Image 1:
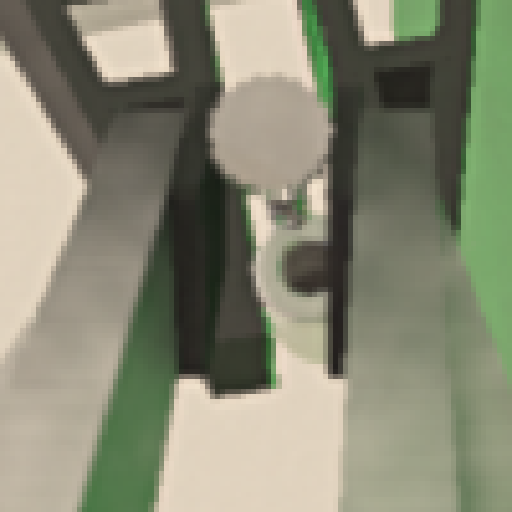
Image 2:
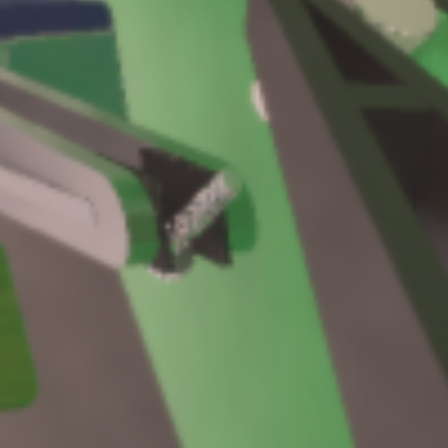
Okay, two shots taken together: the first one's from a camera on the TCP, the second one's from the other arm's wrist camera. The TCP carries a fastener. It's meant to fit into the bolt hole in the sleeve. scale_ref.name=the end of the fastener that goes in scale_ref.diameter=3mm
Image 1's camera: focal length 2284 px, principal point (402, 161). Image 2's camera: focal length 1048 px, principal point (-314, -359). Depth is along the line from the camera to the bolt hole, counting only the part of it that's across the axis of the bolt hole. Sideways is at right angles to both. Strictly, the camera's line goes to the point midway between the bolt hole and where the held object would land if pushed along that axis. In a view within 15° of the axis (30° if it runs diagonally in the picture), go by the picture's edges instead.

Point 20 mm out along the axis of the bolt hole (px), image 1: (298, 216)
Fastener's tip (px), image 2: (231, 179)
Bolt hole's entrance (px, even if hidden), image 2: (289, 109)
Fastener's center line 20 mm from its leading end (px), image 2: (172, 242)
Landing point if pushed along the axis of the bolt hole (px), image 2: (288, 118)
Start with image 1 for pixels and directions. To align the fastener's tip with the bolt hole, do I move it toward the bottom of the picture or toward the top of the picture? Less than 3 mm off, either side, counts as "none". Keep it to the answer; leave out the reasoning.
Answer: none
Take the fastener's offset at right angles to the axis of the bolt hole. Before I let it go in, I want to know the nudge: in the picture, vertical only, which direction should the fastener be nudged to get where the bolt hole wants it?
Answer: Down
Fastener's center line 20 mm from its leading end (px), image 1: (274, 147)
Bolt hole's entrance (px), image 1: (310, 267)
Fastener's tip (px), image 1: (289, 211)
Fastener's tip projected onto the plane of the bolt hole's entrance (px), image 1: (300, 252)
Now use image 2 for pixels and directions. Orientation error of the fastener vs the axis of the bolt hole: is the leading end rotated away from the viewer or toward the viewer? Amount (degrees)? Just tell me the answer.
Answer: 0°
